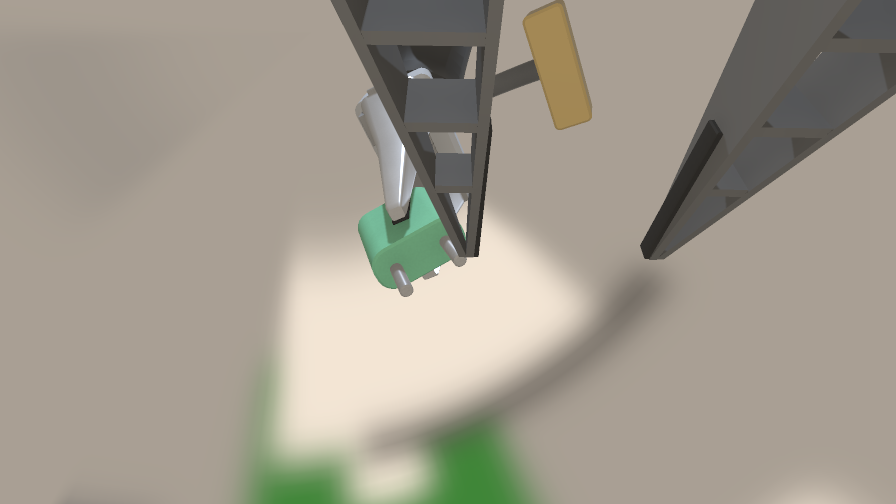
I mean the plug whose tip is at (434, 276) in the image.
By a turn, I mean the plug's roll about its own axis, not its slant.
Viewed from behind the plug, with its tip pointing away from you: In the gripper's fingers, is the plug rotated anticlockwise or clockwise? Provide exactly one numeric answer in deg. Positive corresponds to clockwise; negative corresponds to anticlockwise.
+1
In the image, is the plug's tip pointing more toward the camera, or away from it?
Toward
